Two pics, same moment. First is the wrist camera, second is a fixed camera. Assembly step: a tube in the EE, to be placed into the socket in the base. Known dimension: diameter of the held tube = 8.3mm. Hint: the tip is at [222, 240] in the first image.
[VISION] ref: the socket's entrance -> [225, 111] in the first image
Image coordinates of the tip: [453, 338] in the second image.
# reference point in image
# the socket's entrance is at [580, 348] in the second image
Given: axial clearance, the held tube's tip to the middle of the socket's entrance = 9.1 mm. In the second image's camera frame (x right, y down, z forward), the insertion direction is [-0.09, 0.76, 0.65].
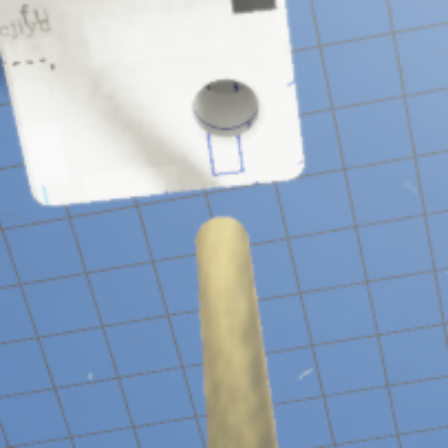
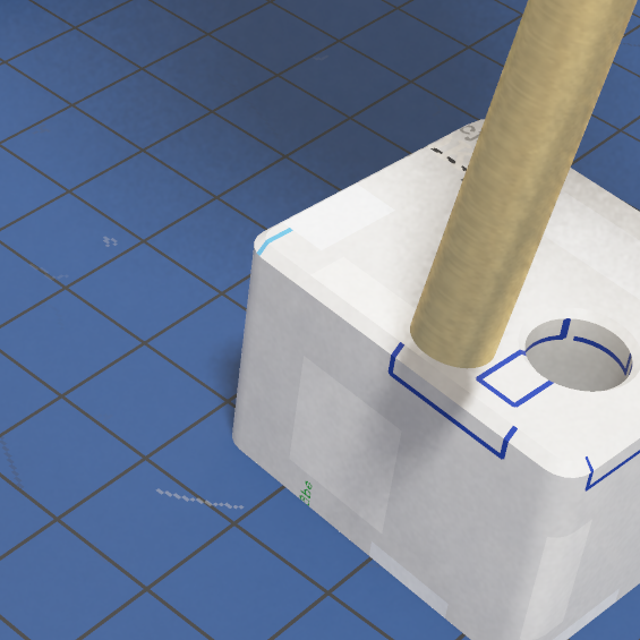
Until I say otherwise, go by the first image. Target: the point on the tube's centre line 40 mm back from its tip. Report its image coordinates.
[238, 400]
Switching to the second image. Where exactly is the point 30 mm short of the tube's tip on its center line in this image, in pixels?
[556, 67]
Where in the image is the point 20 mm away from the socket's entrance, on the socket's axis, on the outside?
[621, 190]
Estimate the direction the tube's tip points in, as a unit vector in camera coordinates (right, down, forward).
[-0.23, 0.77, 0.59]
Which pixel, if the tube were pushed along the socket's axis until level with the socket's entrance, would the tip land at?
[438, 409]
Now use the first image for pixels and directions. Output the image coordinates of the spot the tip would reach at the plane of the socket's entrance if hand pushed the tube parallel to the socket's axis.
[221, 206]
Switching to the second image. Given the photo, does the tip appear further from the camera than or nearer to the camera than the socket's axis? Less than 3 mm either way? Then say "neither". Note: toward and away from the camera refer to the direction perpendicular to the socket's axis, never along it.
nearer
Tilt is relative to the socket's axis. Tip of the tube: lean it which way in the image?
Right
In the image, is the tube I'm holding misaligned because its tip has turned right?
No
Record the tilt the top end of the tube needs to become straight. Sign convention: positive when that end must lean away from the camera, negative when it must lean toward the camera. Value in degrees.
-5°
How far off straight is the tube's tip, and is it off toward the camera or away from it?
5°, toward the camera
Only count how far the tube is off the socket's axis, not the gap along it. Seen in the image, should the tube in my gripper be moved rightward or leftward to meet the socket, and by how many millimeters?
Rightward, 12.0 mm
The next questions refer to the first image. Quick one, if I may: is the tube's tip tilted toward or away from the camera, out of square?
Away
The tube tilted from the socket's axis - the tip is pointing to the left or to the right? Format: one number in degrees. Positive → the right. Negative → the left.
-3
